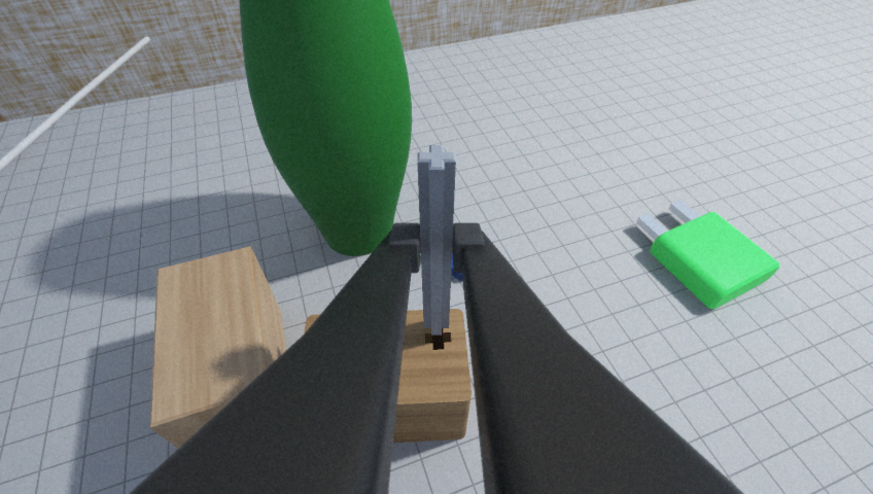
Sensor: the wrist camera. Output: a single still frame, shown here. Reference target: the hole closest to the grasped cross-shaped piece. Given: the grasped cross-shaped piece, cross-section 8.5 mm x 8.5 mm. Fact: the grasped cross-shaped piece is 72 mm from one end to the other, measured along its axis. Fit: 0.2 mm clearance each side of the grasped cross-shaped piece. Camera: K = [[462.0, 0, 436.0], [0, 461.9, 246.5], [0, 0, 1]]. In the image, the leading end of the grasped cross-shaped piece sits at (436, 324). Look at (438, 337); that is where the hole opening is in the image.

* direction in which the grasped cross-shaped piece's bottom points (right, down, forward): [0.00, 0.65, 0.76]

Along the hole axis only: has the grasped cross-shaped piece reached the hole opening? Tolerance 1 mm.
no
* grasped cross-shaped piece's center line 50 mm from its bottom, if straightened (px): (436, 223)
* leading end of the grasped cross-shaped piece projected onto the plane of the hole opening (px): (436, 329)

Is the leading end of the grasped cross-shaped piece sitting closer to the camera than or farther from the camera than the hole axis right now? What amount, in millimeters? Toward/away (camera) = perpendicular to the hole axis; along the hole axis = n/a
farther, 3 mm

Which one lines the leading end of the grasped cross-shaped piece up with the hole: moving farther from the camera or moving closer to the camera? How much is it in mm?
closer, 3 mm

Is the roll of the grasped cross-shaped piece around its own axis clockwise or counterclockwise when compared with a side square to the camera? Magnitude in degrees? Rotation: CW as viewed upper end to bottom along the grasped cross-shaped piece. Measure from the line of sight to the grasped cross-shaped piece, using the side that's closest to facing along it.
0 deg

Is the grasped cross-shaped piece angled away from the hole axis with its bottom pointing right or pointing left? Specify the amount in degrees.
0 deg
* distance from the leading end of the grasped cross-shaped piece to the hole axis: 3 mm
